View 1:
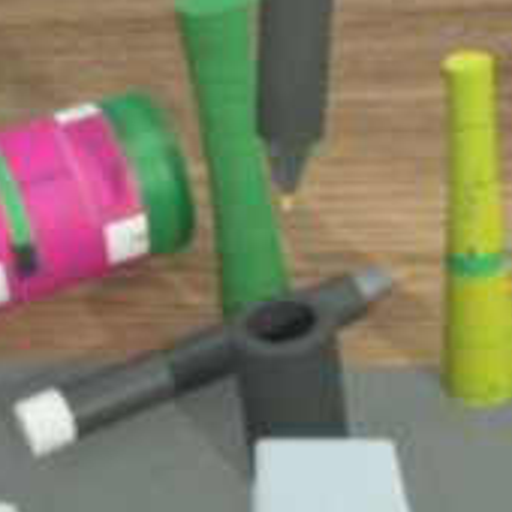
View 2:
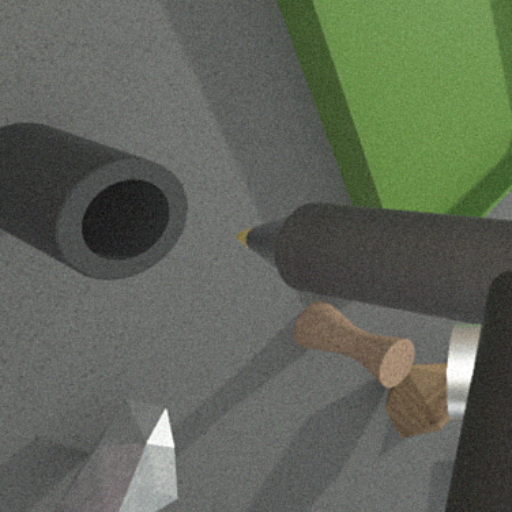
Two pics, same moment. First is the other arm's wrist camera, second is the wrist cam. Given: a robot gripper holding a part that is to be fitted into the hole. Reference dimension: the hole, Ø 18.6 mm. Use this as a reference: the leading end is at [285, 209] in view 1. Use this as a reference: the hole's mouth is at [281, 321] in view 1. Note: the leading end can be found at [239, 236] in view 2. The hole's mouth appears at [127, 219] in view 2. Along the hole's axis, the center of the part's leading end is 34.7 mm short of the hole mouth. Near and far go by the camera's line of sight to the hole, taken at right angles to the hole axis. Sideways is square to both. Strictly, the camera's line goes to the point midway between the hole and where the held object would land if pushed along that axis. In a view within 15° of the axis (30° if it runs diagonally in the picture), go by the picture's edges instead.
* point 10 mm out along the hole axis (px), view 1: [277, 289]
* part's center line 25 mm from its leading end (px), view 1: [290, 114]
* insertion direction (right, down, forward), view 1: [0.12, 0.82, 0.55]
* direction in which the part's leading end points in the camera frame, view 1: [-0.04, 0.83, 0.56]
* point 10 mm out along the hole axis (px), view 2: [151, 230]
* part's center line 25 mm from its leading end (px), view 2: [326, 248]
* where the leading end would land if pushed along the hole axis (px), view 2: [147, 199]
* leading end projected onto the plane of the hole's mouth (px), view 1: [300, 327]

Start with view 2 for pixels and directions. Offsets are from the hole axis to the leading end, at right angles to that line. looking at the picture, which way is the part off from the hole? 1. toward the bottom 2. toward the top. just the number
2

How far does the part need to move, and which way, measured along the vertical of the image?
6 mm toward the bottom

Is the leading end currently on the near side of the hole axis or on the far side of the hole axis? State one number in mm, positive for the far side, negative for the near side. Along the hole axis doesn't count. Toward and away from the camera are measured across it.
+1

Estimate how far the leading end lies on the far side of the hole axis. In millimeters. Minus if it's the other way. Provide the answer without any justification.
+1

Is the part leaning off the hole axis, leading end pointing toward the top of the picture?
no

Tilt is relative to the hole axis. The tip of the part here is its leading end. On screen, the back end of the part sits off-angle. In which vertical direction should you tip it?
Down
